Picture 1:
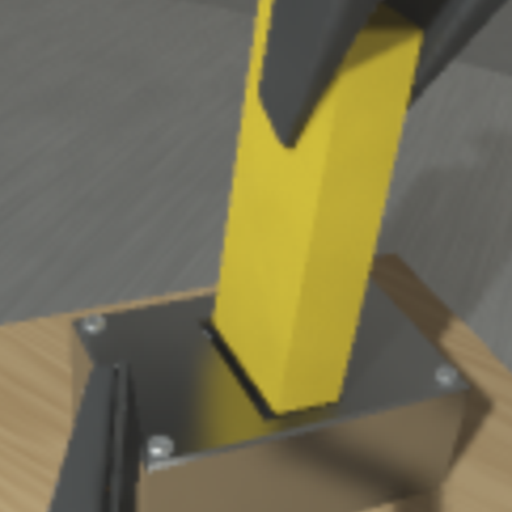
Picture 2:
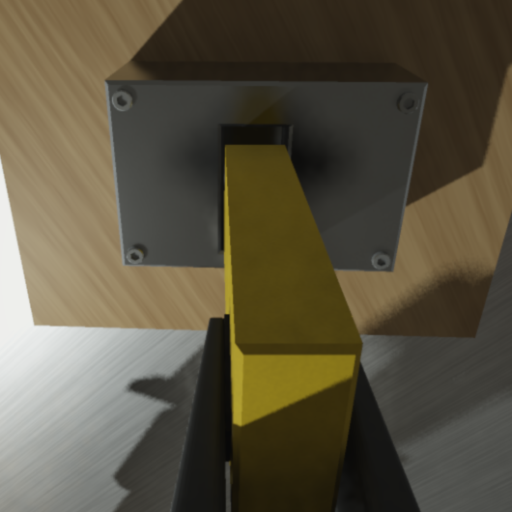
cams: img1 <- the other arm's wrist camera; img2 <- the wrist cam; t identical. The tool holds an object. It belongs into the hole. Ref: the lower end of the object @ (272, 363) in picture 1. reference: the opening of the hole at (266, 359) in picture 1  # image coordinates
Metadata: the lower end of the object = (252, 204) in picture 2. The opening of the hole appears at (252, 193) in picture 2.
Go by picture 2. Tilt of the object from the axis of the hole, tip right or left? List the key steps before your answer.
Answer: Tip at (252, 204)
50 mm back along its center line: (264, 280)
If it were straight, that would be at (254, 280)
The difference has a component of 9.4 px right
At about 4.03 px/mm, that's 9.4 / 4.03 = 2.3 mm
Its rear end leans asin(2.3 / 50) = 3° that way, so its tip points left
=> left
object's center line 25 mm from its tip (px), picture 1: (286, 288)
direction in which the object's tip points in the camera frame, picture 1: [-0.13, 0.83, 0.55]
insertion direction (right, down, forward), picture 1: [-0.08, 0.82, 0.56]
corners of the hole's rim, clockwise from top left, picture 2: (221, 126), (289, 127), (281, 253), (220, 251)
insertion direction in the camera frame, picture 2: [0.05, -0.49, 0.87]
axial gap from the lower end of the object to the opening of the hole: 1.4 mm
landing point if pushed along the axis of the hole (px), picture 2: (252, 203)
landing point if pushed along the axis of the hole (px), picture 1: (272, 367)
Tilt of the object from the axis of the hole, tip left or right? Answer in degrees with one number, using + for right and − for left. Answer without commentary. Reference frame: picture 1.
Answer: -2
